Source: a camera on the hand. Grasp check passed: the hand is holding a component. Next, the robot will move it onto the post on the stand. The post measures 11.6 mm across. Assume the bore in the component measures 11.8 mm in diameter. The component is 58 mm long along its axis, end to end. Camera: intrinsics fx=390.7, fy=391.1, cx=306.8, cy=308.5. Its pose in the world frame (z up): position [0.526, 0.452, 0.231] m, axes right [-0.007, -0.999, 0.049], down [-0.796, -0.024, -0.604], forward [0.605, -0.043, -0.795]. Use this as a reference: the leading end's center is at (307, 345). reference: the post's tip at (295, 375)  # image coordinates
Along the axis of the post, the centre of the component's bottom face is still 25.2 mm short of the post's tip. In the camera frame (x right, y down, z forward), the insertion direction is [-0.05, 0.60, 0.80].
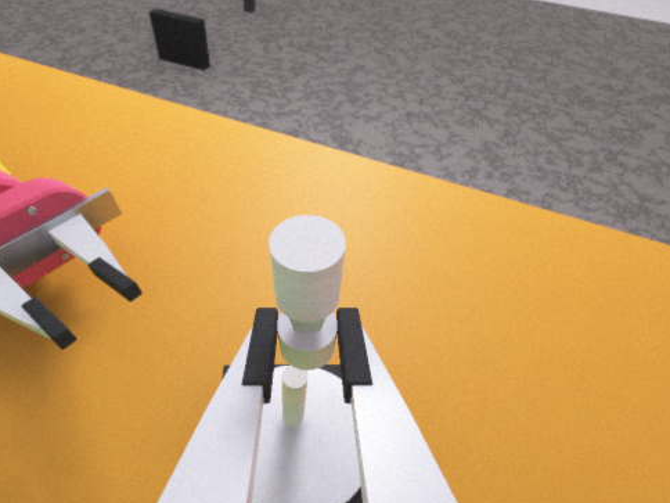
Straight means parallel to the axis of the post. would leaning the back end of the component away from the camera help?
yes

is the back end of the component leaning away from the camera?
no

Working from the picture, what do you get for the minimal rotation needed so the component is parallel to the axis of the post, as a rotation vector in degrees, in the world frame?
[3, 3, 0]

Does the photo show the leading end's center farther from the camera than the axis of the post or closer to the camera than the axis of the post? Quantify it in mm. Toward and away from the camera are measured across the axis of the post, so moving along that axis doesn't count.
0 mm

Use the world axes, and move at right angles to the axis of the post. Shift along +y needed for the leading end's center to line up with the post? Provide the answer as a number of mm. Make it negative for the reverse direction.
4

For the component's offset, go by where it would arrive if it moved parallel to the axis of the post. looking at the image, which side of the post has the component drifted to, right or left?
right

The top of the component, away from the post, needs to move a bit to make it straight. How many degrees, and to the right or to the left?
3° to the right

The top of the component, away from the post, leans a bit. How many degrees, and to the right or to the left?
3° to the left

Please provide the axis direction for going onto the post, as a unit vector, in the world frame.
[0.00, 0.00, -1.00]
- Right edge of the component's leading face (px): (334, 346)
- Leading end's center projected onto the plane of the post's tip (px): (304, 375)
